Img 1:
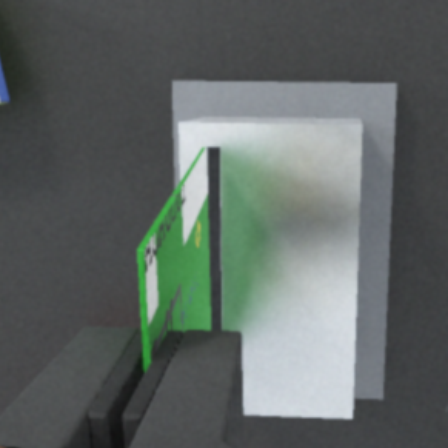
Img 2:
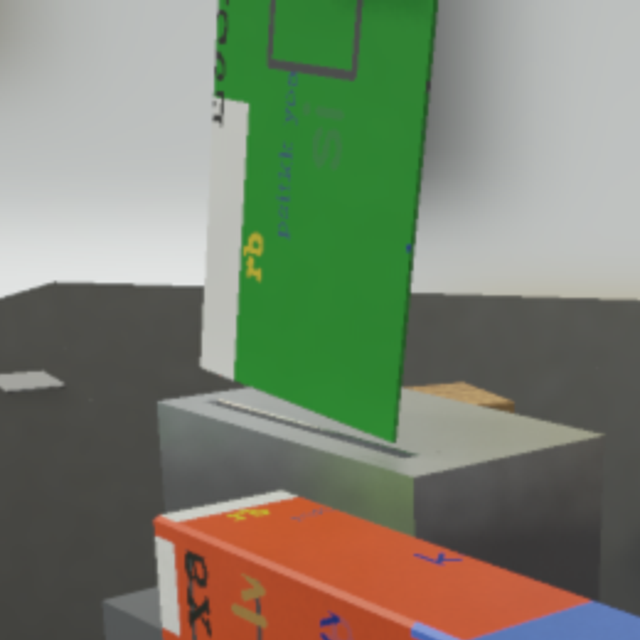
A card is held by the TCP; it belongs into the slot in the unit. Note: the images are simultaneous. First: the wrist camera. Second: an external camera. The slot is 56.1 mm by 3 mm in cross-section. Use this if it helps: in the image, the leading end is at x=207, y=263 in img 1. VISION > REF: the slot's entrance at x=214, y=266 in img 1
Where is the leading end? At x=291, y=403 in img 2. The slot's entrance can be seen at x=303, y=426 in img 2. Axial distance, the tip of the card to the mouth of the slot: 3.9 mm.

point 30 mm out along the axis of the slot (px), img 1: x=191, y=296
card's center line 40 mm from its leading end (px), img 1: x=188, y=322
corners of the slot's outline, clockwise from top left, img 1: x=206, y=147, x=219, y=147, x=222, y=377, x=210, y=376
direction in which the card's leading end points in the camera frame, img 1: [0.00, -0.35, 0.94]
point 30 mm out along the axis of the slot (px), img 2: x=296, y=244
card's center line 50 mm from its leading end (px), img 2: x=313, y=90
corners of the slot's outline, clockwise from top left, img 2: x=204, y=401, x=218, y=399, x=418, y=455, x=404, y=458
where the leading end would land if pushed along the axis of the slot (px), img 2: x=292, y=425
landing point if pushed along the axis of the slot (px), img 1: x=210, y=259

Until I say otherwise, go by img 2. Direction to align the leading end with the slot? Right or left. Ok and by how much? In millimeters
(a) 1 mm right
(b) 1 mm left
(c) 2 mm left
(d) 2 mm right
d

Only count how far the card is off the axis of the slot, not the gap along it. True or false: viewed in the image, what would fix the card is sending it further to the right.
True

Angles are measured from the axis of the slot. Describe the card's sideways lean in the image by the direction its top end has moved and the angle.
Right, 6.1°

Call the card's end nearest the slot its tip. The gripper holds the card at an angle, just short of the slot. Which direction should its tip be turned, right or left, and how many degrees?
Right, 6.1 degrees

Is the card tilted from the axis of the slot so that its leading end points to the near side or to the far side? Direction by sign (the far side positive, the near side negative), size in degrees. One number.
1.2

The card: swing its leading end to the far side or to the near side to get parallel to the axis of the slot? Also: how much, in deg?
near side, 1.2 deg

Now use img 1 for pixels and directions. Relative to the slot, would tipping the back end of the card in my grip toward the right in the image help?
No

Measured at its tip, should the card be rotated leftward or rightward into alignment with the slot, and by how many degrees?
Rightward, 4.2°
